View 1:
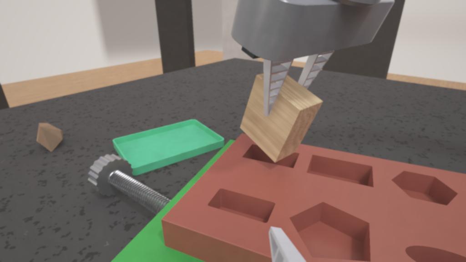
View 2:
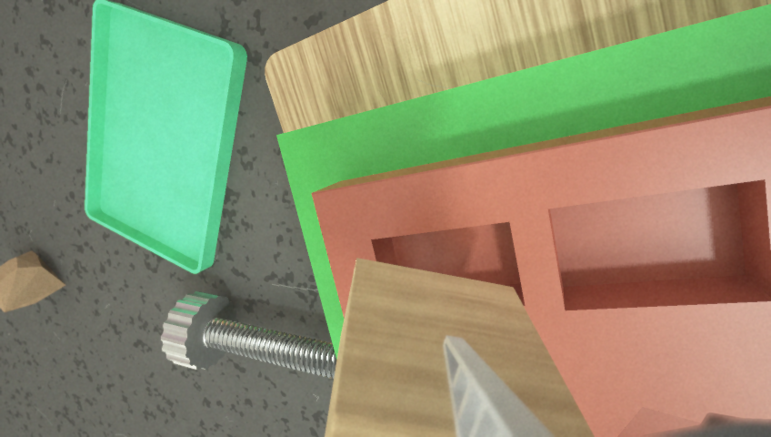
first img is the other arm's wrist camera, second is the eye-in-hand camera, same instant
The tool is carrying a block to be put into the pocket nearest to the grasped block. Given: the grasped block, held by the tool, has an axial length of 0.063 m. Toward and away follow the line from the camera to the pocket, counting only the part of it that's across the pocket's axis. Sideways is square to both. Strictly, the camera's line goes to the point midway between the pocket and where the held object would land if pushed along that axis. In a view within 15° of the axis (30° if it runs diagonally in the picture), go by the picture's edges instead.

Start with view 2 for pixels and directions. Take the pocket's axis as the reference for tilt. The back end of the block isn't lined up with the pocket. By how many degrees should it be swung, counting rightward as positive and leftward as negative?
-21°
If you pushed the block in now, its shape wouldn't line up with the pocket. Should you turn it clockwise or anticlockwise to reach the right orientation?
Turn it anticlockwise.
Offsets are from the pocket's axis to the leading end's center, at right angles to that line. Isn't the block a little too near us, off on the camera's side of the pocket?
No
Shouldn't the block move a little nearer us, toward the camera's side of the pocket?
Yes
